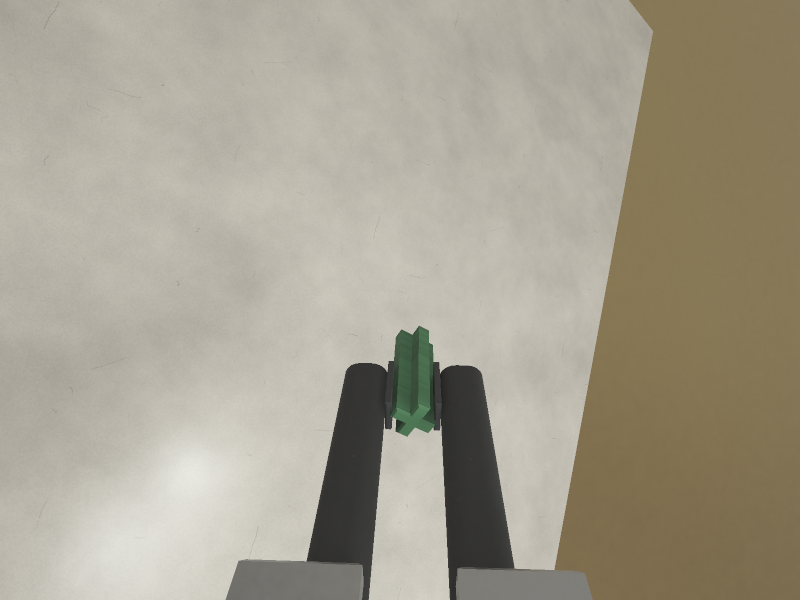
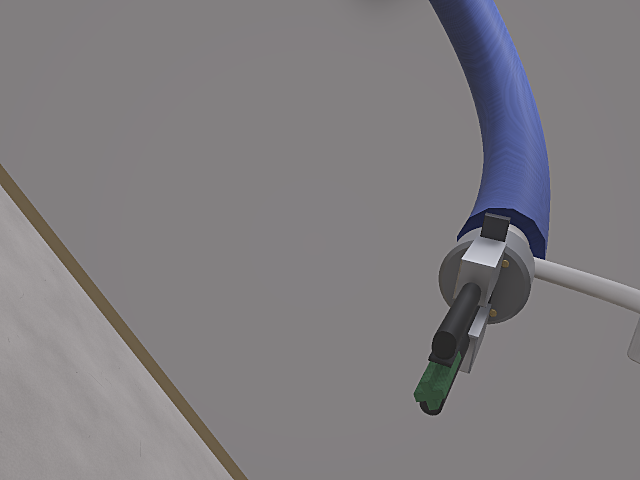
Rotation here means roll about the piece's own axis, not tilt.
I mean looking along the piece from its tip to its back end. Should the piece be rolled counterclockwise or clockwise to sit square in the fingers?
clockwise
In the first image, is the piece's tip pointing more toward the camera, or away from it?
away
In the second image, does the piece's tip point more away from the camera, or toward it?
toward
